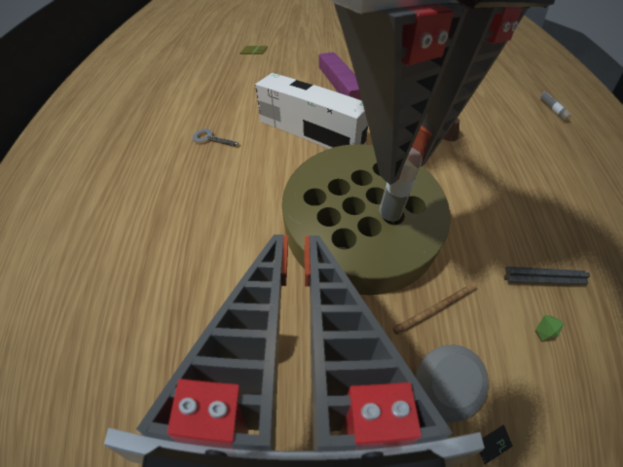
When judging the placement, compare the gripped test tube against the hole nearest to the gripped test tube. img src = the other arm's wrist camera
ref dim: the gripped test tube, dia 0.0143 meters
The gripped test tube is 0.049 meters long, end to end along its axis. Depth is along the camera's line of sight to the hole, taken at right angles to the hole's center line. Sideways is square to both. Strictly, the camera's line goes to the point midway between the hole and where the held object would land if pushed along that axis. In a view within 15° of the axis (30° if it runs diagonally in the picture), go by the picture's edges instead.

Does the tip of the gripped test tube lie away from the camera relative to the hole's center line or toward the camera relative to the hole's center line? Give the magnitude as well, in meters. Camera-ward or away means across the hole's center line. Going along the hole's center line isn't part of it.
Toward, 0.002 m
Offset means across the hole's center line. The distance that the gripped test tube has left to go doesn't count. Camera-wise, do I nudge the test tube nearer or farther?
farther
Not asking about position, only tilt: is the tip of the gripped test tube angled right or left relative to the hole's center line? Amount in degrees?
Left, 2°
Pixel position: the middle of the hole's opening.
(393, 215)
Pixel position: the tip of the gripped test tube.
(390, 212)
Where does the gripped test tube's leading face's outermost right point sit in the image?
(400, 215)
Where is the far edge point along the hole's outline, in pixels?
(395, 206)
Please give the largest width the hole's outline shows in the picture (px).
24 px
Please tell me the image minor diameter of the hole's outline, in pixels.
18 px
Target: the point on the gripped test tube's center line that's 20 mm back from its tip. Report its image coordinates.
(397, 192)
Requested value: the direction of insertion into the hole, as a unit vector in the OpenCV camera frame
[0.02, 0.56, 0.83]
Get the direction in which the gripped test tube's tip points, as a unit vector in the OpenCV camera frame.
[-0.01, 0.53, 0.85]
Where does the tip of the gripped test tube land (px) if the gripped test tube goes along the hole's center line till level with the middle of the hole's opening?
(389, 216)
